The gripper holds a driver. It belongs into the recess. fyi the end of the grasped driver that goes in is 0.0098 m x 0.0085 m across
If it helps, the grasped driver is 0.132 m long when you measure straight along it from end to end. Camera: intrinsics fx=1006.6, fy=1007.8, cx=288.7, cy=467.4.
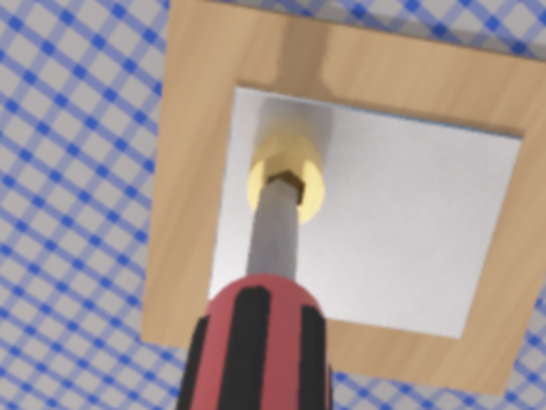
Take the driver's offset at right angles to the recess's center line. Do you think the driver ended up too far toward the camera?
No
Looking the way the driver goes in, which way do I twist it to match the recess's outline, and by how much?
Clockwise, 10°
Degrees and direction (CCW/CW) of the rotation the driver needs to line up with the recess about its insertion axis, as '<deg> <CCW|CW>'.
10 CW
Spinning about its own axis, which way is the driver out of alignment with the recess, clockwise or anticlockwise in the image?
It's out anticlockwise.
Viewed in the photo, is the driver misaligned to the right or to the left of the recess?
Left
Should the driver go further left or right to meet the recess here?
right
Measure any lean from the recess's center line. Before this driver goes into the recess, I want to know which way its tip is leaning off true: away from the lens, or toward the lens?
Away from the lens
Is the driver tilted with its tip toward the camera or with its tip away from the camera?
It's tilted 2° with its tip away from the camera.
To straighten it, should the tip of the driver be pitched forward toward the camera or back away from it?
The tip should be pitched forward toward the camera.
